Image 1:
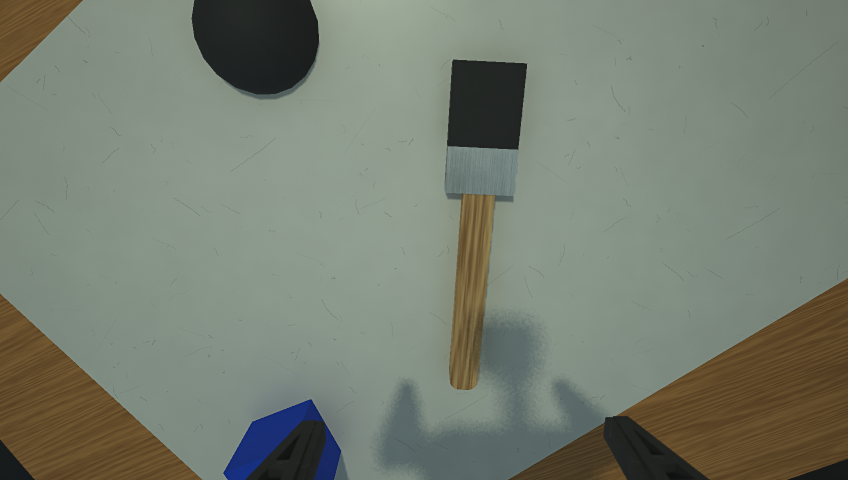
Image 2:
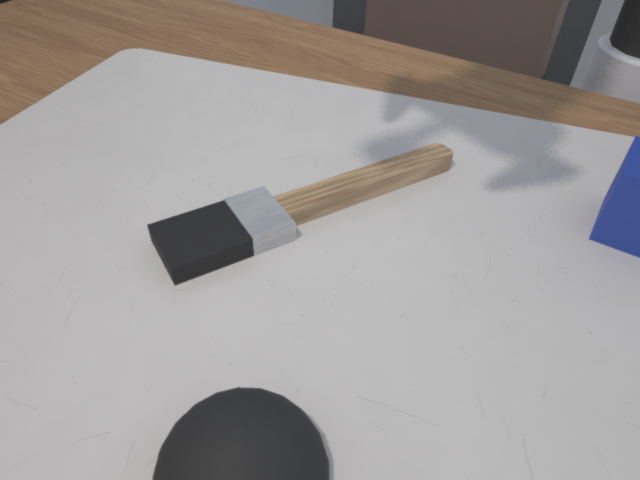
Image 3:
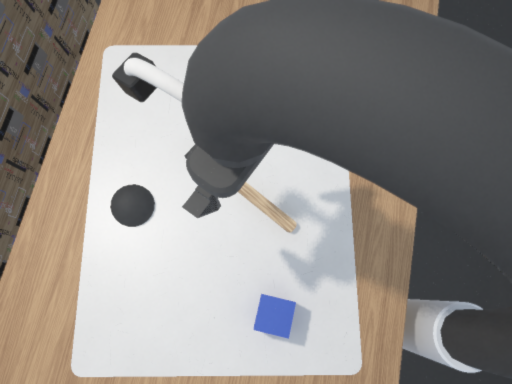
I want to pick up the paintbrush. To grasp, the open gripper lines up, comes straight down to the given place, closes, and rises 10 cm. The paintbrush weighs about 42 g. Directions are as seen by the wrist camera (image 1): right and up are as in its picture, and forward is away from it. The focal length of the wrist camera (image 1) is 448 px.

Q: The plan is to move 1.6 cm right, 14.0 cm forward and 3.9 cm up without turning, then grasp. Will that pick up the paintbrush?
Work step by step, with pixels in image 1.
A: Open fingertips: [401, 269] and [537, 267]
Their height above the table: 0.7 cm
Way in: clear.
The fingers overlap it by 0.5 cm from their tips.
Width at the pads: 1.7 cm
Once gripped, the pads press on it about 5° from head-on.
Weight: about 42 g
Center of mass: [476, 209], 3.7 cm horizontally from the middle of where it's gripped
The pads can hold that.
Answer: Yes
